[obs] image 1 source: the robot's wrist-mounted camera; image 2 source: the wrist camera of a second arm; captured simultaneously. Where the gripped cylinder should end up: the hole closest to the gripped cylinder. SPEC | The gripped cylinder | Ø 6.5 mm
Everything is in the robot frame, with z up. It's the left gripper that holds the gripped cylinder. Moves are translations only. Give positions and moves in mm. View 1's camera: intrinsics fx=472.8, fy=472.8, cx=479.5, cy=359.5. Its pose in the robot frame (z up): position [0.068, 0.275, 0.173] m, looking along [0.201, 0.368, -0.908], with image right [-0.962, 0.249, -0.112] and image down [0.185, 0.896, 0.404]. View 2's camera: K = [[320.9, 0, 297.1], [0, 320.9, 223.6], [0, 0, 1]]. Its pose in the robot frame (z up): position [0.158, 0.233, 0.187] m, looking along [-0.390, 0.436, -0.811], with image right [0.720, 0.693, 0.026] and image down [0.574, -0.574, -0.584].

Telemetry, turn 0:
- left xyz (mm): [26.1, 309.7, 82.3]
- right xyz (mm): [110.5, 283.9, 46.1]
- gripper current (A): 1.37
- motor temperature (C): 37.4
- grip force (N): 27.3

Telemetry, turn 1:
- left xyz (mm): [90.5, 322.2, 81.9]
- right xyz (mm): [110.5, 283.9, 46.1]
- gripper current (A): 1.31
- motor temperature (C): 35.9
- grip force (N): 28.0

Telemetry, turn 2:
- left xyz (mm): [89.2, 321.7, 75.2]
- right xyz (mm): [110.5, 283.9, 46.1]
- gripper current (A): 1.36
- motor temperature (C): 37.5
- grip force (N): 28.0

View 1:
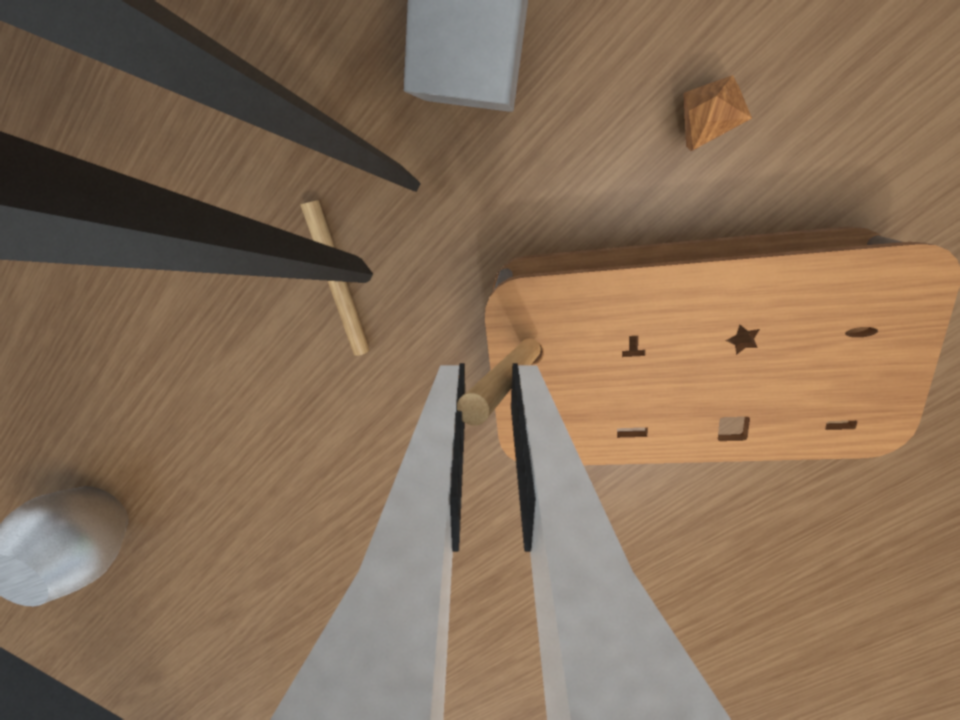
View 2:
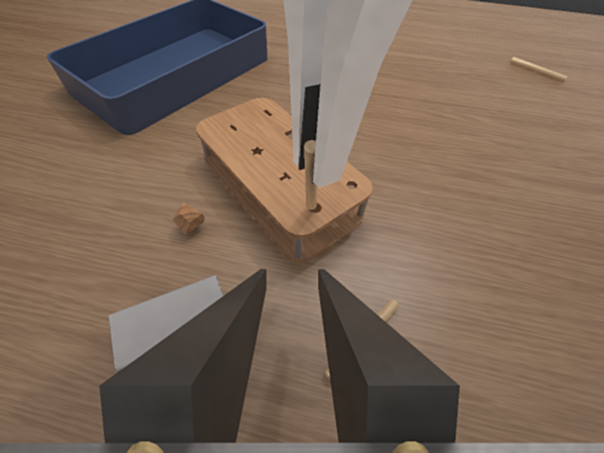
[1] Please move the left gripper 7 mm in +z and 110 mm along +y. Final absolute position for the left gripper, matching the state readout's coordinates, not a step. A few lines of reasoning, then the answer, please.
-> Now at [89.2, 321.7, 75.2]
Move by [0.0, 110.0, 7.0]
x: 89.2 + 0.0 = 89.2
y: 321.7 + 110.0 = 431.7
z: 75.2 + 7.0 = 82.2
Answer: [89.2, 431.7, 82.2]
